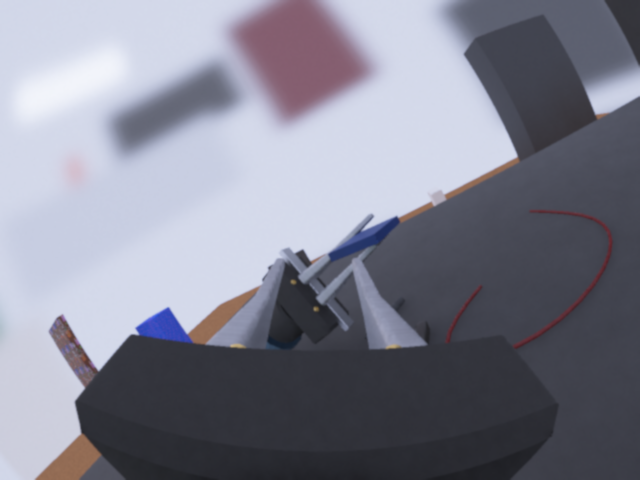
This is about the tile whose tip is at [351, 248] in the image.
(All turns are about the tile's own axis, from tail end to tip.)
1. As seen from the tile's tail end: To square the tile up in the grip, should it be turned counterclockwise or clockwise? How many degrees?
21° clockwise
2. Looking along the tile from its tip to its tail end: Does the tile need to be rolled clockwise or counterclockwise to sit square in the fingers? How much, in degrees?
21° counterclockwise
